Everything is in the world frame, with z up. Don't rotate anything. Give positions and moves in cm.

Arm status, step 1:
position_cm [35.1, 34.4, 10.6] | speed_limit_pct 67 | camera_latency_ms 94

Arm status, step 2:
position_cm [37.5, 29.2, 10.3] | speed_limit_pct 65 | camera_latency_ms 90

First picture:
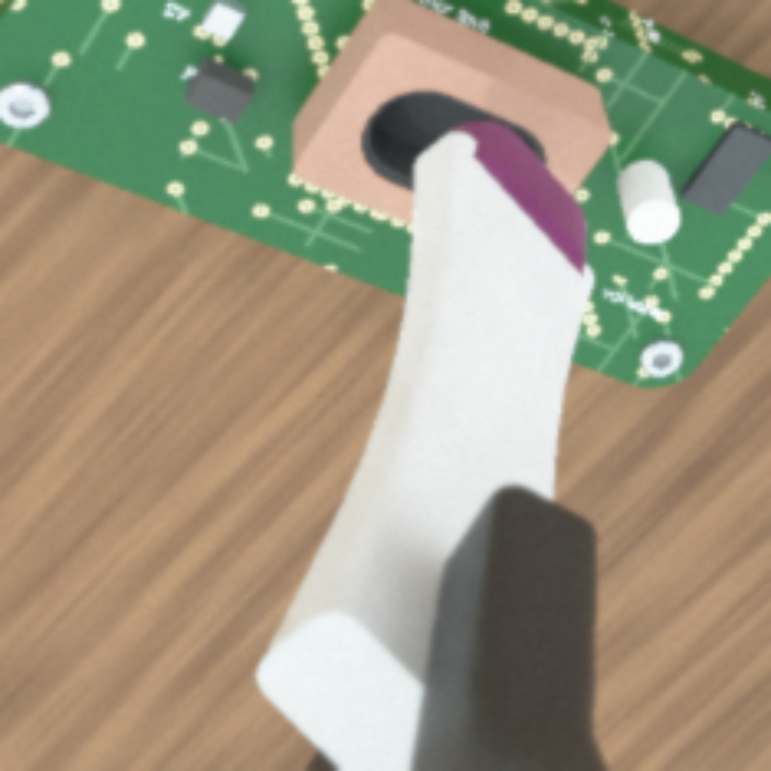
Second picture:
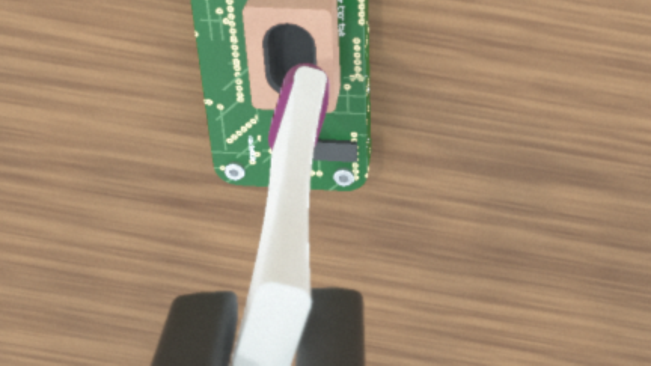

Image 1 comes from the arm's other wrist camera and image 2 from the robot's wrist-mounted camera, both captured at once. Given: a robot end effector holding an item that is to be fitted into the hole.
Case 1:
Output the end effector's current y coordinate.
29.2
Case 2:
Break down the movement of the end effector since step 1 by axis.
[2.4, -5.2, -0.3]
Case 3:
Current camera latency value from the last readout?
90 ms
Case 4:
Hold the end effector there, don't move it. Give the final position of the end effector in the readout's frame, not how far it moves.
[37.5, 29.2, 10.3]
